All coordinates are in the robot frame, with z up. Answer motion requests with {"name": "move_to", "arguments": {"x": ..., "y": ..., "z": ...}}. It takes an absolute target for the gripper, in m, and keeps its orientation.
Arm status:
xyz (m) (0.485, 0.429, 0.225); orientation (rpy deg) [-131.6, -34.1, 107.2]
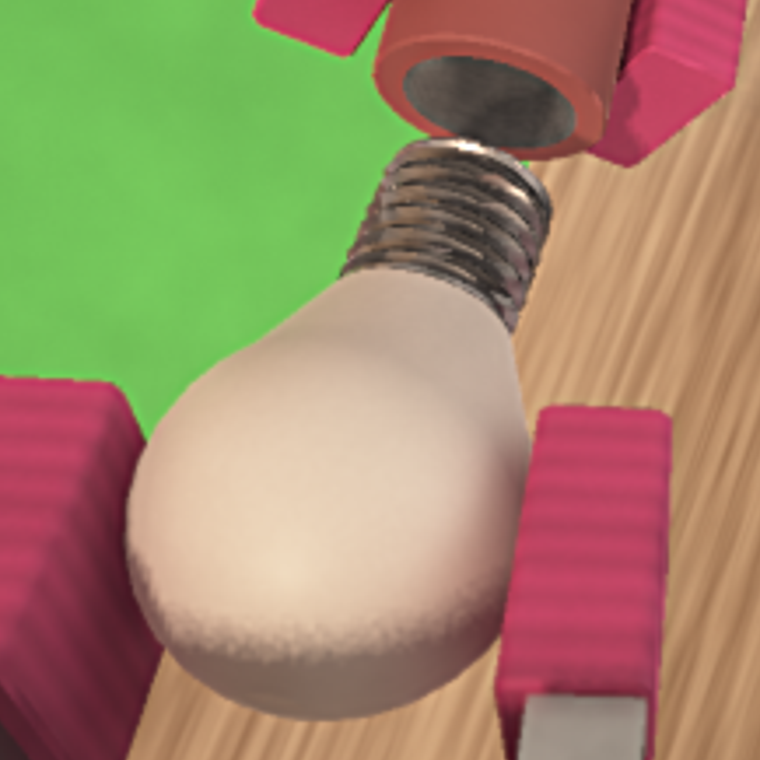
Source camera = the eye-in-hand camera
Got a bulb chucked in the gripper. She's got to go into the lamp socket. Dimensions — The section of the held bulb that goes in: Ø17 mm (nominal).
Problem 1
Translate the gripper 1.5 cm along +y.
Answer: {"name": "move_to", "arguments": {"x": 0.485, "y": 0.444, "z": 0.225}}
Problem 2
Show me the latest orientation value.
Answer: [-131.6, -34.1, 107.2]
